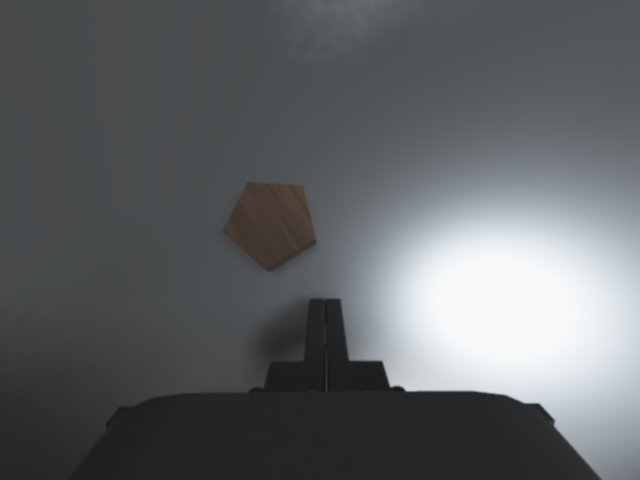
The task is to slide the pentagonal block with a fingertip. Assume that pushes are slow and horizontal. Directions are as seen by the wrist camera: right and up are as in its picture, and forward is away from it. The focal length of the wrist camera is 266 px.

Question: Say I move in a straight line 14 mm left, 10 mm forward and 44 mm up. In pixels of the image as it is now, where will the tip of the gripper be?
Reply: [300, 228]

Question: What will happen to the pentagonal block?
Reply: It slides, and turns counterclockwise by about 25° (seen from above).

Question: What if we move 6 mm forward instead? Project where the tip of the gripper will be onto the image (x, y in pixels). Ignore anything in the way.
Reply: [325, 308]

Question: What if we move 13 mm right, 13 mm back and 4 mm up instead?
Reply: [353, 311]
